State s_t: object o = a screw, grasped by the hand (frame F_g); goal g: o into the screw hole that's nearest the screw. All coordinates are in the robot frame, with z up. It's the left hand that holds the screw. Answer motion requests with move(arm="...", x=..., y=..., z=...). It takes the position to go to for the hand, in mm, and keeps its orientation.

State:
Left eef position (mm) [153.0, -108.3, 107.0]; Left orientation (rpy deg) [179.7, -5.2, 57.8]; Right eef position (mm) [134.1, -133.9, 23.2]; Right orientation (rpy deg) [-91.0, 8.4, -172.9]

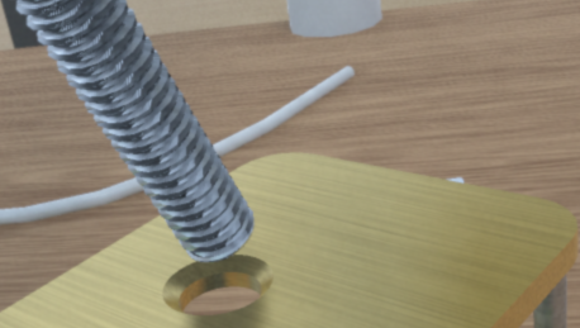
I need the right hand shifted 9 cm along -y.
move(arm="right", x=134.1, y=-223.9, z=23.2)
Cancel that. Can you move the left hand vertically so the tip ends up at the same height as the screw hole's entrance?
move(arm="left", x=153.0, y=-108.3, z=103.3)
